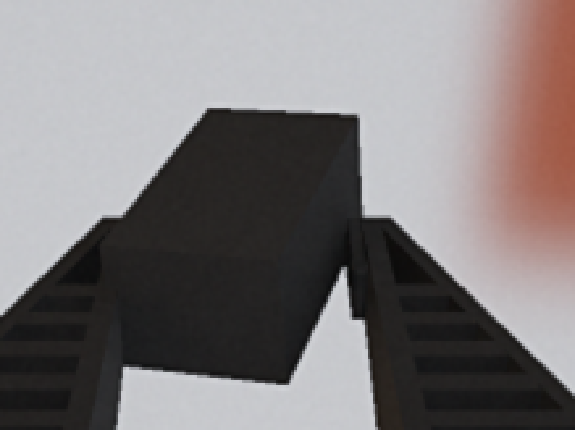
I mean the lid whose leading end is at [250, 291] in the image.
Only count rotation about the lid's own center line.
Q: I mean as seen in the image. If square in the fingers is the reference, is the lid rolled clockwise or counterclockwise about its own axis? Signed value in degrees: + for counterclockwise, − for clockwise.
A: -18
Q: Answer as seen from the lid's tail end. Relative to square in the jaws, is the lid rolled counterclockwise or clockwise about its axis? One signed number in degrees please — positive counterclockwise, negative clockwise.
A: -18
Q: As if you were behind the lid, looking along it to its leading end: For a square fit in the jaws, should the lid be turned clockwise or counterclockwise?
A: Counterclockwise
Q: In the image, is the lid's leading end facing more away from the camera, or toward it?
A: Away
